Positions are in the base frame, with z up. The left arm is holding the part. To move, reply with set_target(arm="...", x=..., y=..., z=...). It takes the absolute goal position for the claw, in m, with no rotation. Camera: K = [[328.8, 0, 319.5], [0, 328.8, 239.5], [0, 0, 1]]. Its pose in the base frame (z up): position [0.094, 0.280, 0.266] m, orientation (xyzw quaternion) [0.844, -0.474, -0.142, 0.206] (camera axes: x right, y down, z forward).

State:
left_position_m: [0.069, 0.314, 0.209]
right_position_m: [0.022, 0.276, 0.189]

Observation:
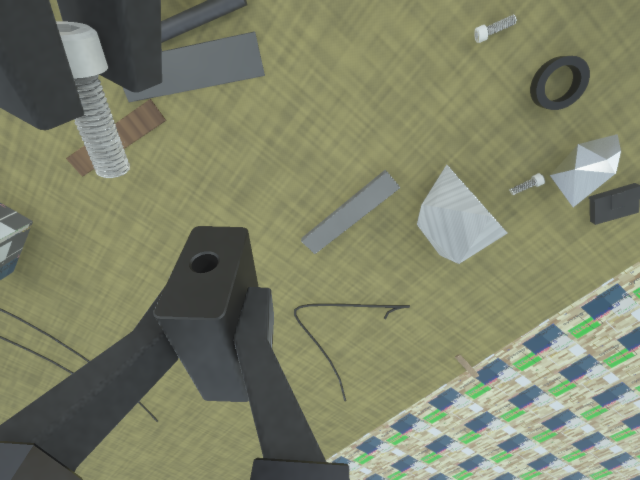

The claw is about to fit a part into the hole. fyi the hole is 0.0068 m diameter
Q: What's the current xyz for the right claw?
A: [0.022, 0.276, 0.189]

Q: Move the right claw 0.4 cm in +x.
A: set_target(arm="right", x=0.026, y=0.276, z=0.189)
